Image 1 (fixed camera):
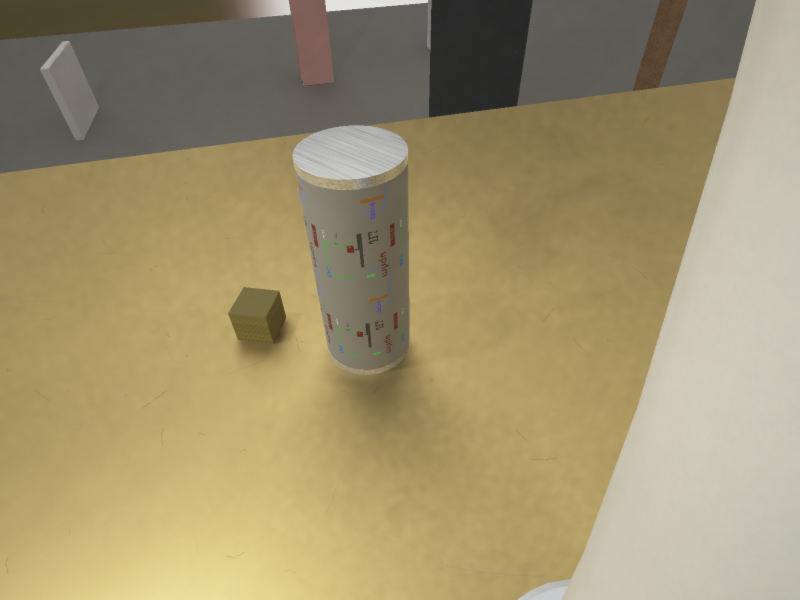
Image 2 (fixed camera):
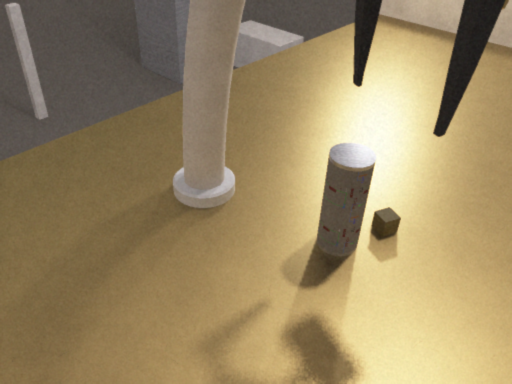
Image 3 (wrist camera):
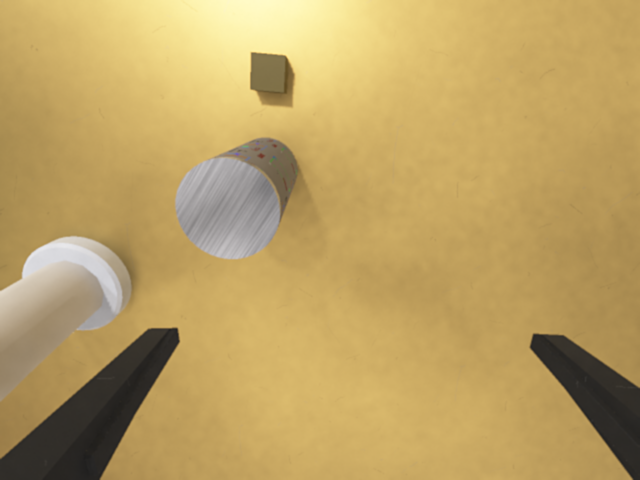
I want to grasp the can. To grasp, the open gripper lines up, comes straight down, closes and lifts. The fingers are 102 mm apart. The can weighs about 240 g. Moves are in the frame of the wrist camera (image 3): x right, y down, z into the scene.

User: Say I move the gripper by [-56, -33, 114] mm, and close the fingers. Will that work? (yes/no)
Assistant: no

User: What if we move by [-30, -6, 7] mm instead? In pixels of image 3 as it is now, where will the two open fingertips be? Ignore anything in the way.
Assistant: [92, 310] and [420, 315]

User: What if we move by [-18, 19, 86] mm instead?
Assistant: [209, 326] and [401, 330]

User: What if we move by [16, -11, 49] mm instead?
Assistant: [262, 278] and [501, 282]

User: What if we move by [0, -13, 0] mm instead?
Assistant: [179, 290] and [530, 295]
